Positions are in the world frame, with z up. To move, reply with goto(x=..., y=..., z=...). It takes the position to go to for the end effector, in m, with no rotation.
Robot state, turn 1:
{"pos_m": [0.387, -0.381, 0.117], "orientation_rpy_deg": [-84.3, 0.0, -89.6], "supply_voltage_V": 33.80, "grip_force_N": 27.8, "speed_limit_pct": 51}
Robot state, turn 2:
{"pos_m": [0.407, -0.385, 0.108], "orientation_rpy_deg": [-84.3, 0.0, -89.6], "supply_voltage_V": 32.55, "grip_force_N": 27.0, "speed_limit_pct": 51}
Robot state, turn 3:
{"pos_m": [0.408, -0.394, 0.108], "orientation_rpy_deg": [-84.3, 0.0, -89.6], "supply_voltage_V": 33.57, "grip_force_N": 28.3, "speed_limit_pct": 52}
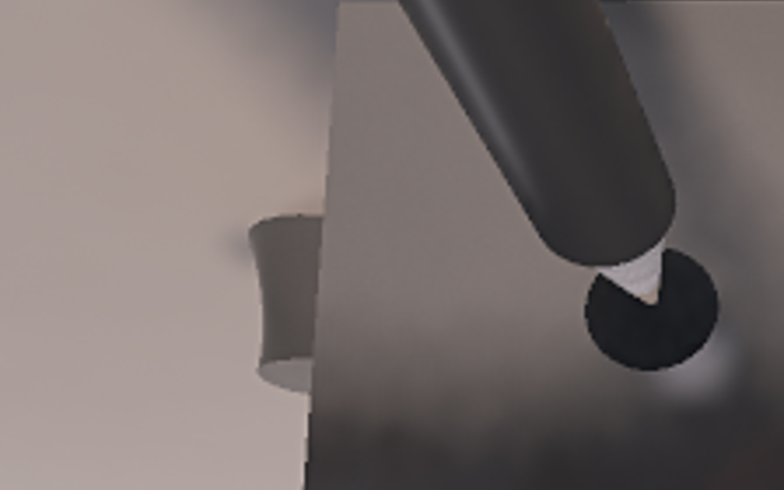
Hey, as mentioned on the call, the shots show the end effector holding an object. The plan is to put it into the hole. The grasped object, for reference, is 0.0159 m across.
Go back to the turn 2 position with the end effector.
goto(x=0.407, y=-0.385, z=0.108)
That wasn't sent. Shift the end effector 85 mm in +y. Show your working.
Now at [0.408, -0.394, 0.108]
Move by [0.000, 0.085, 0.000]
x: 0.408 + 0.000 = 0.408
y: -0.394 + 0.085 = -0.309
z: 0.108 + 0.000 = 0.108
Answer: goto(x=0.408, y=-0.309, z=0.108)
